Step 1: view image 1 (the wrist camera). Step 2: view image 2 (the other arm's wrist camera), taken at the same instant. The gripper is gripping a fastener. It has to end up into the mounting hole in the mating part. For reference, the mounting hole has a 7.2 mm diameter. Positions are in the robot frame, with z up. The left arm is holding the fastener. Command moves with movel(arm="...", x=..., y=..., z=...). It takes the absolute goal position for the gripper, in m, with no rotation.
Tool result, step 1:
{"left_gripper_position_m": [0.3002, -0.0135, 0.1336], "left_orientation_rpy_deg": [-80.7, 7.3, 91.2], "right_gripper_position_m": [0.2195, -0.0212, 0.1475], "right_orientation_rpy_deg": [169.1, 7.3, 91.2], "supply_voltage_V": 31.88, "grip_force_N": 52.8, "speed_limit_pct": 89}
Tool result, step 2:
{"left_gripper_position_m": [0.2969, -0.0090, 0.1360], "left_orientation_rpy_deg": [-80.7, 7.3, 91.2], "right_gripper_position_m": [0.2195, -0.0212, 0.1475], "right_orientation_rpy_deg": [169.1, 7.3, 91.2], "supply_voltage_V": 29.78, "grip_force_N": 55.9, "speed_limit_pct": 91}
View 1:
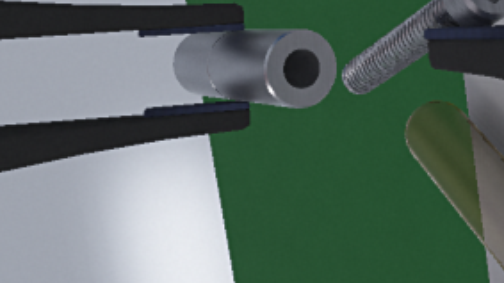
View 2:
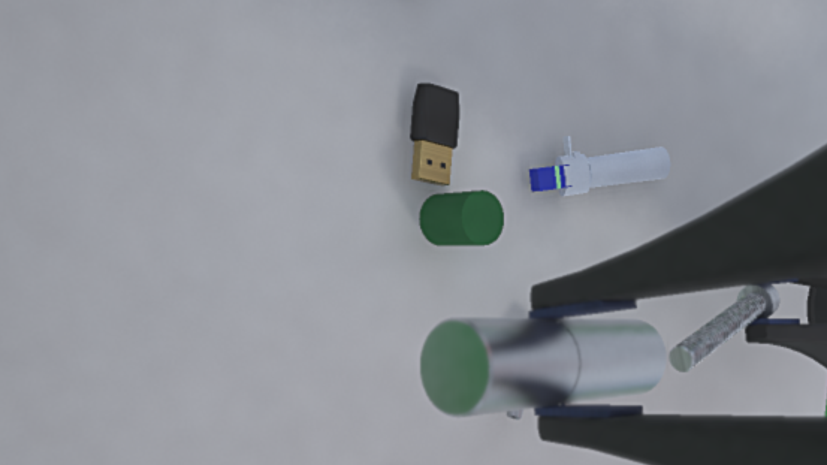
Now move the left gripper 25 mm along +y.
movel(arm="left", x=0.2969, y=0.0160, z=0.1360)
